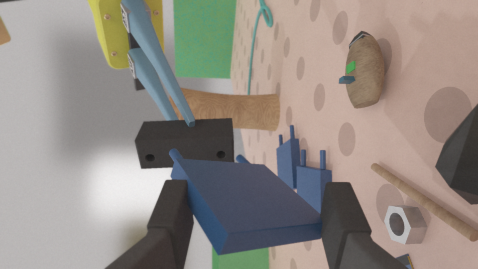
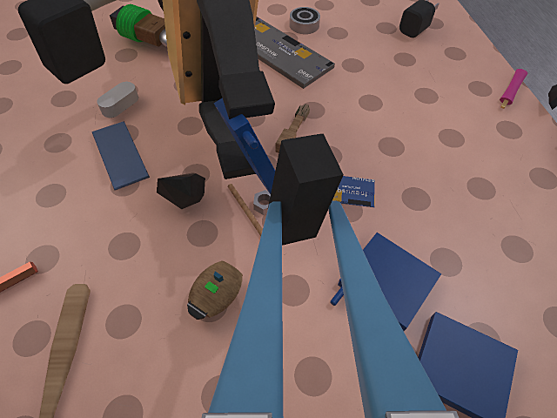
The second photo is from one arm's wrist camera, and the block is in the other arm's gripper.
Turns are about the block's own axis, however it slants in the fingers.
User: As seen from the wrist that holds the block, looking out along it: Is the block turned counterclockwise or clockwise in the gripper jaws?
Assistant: clockwise

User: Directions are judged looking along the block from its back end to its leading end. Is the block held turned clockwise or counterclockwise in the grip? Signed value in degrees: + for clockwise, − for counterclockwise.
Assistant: 24

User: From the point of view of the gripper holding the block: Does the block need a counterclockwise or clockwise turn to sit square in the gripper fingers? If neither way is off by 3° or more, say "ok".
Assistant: counterclockwise

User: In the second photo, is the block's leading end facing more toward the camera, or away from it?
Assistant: toward

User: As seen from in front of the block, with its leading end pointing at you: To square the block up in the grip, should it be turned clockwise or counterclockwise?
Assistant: clockwise
